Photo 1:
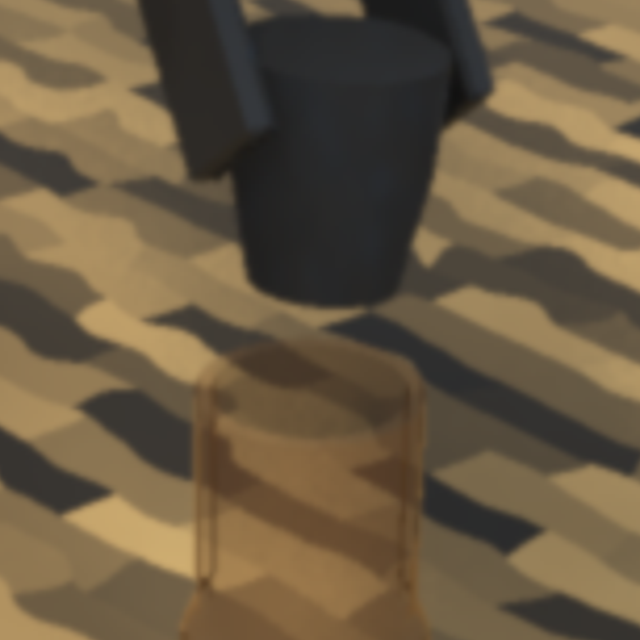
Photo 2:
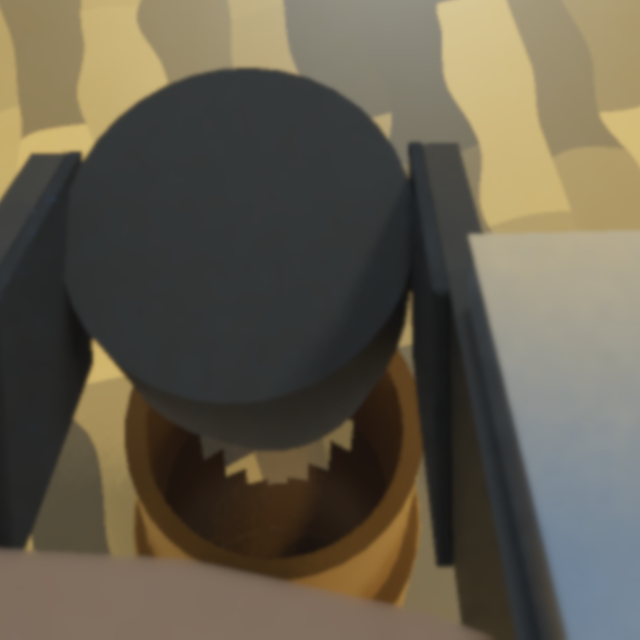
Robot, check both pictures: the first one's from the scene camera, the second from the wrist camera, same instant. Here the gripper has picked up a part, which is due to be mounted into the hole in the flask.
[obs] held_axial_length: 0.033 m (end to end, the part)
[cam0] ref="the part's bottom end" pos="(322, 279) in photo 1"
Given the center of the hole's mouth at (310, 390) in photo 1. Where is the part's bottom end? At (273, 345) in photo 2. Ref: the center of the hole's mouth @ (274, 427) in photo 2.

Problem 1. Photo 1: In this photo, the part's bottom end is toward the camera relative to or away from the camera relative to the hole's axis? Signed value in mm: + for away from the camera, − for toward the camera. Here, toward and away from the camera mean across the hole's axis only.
-2.5

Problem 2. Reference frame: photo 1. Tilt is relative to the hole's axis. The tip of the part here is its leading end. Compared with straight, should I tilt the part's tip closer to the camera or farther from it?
Farther from the camera.

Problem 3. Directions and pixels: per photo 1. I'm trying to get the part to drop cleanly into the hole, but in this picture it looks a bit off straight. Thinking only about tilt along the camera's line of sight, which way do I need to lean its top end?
Toward the camera

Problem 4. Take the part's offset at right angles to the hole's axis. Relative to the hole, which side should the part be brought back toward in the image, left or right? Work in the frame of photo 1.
Left

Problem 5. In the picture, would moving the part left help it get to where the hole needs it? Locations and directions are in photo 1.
Yes

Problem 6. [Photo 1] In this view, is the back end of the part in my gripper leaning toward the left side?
No

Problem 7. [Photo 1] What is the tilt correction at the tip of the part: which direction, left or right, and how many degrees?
Right, 3°
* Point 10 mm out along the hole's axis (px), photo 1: (311, 326)
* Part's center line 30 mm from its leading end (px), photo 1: (339, 68)
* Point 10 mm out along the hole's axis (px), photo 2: (273, 399)
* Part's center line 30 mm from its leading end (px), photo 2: (241, 239)
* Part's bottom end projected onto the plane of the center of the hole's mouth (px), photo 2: (275, 401)
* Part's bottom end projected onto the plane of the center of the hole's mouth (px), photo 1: (320, 398)

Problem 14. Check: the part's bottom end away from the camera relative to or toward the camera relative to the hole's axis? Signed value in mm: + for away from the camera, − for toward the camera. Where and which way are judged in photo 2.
2.9

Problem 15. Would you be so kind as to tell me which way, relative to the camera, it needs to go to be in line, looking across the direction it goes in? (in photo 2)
Toward the camera
